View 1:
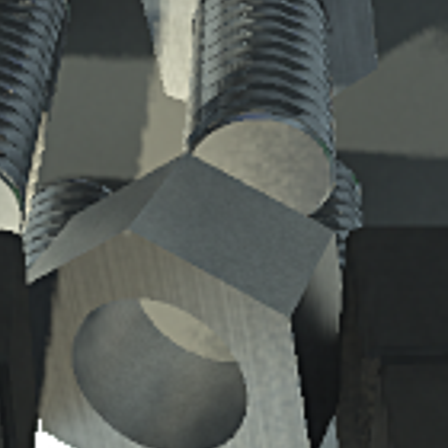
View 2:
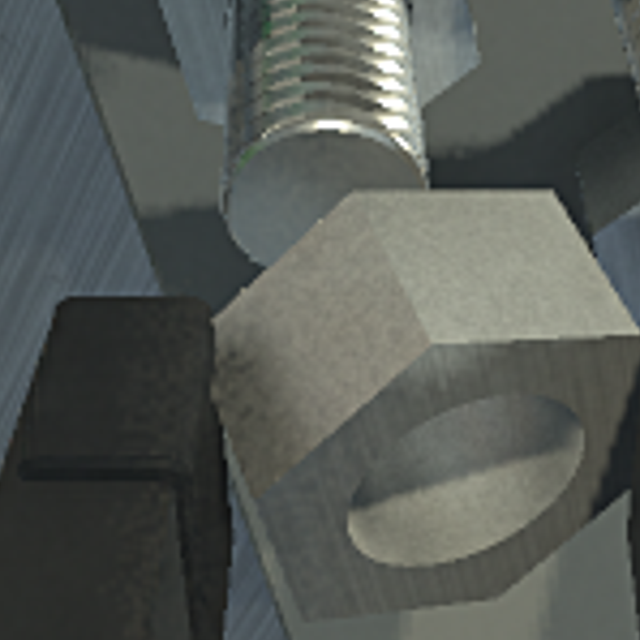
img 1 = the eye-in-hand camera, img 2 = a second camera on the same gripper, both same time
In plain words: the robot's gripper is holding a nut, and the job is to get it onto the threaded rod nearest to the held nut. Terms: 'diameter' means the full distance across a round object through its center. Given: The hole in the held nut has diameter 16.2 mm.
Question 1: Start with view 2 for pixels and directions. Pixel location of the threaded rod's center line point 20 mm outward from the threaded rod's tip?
(331, 392)

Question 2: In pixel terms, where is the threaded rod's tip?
(325, 208)

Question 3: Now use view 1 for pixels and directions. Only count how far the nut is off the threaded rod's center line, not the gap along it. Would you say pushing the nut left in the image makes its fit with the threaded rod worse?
Yes

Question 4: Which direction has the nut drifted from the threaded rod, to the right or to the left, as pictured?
It has drifted to the left.

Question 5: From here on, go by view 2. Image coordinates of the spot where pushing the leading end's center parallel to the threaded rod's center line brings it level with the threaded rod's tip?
(381, 192)

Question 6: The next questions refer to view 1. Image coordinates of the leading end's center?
(212, 290)

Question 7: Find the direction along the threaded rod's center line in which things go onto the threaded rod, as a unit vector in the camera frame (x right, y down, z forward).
[0.06, -0.58, 0.81]

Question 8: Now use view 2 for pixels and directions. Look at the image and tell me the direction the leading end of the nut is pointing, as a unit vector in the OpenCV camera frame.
[-0.37, -0.62, 0.69]

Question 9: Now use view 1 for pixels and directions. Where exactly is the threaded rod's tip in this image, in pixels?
(258, 176)

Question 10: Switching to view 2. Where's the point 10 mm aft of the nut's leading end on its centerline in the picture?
(446, 439)

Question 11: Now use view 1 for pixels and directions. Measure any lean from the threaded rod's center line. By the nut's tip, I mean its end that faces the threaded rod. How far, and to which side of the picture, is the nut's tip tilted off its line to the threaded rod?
18° to the right

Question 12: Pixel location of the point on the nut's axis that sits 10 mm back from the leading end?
(173, 353)

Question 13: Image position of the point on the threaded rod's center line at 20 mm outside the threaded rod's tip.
(256, 319)

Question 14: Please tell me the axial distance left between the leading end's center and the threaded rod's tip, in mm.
15 mm

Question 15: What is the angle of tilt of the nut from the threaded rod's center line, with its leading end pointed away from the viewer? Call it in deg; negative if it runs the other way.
+8

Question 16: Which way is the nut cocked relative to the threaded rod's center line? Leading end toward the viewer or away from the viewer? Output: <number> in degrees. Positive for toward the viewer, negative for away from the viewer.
-8

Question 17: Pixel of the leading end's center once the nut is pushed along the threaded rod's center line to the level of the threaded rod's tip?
(217, 183)

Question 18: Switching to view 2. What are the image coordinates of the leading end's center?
(391, 328)

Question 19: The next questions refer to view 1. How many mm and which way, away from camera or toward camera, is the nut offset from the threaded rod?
1 mm away from the camera.

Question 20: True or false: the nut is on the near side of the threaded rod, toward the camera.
False

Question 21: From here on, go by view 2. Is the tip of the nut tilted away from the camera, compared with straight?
No

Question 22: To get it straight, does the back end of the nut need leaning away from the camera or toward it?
Toward the camera
